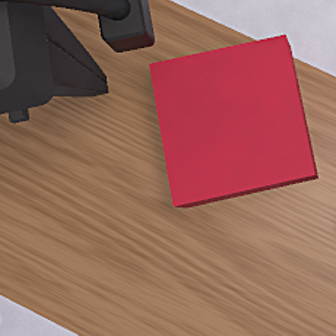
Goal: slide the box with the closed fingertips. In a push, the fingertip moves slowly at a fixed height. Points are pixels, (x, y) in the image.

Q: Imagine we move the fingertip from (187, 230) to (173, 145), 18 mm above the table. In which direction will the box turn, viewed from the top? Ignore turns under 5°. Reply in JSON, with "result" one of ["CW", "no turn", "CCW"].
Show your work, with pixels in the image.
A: In the image, it goes mostly up.
The center of mass is at (235, 122).
The push's line passes left of the center of mass.
Pushing up, left of the center of mass, turns it clockwise.
Answer: {"result": "CW"}
